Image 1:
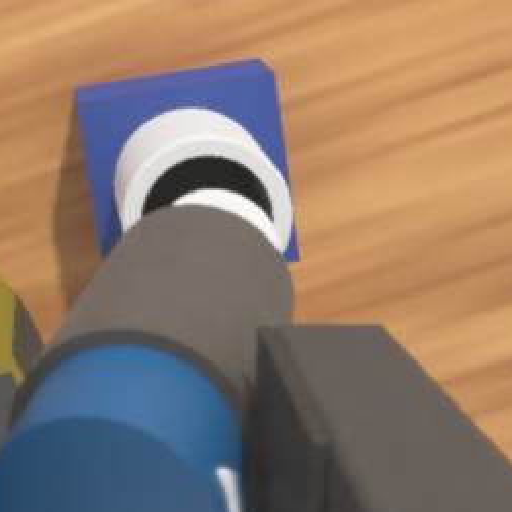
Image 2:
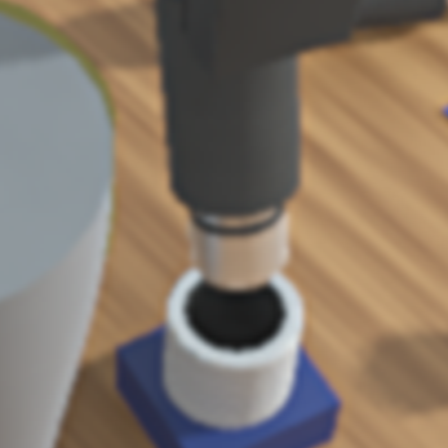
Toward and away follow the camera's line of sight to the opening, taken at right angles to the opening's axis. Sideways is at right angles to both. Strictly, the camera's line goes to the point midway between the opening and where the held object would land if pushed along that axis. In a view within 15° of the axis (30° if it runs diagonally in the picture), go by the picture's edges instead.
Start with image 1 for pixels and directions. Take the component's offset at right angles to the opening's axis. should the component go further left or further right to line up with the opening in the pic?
further right

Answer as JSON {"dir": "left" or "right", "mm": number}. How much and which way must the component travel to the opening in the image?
{"dir": "right", "mm": 1}

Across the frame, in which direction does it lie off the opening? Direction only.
left

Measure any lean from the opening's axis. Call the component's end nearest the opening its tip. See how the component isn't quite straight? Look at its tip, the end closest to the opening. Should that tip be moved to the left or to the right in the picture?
Left

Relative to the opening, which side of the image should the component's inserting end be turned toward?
Left

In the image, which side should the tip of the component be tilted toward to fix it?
Left
